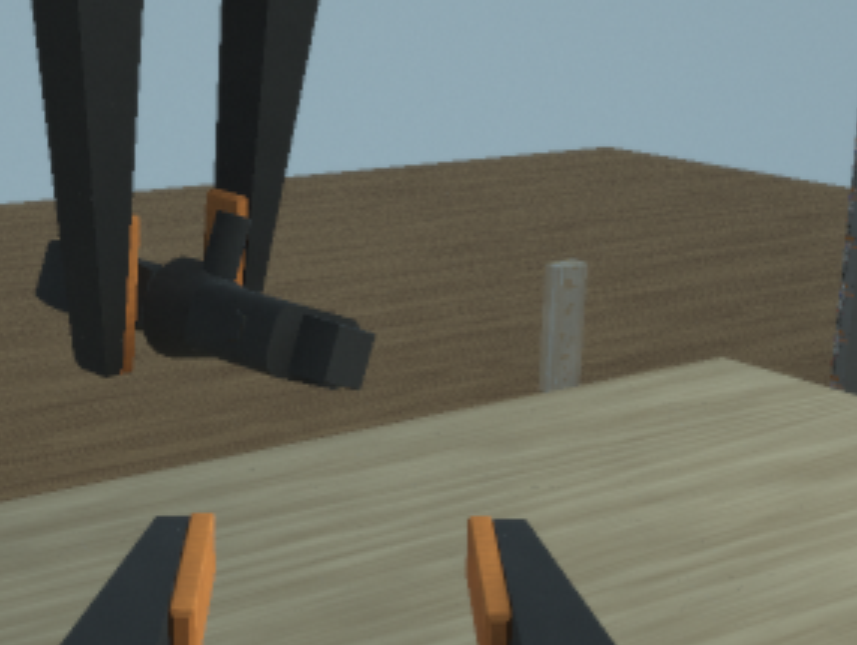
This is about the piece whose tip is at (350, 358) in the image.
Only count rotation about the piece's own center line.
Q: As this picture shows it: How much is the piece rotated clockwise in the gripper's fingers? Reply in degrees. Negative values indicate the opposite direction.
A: +19
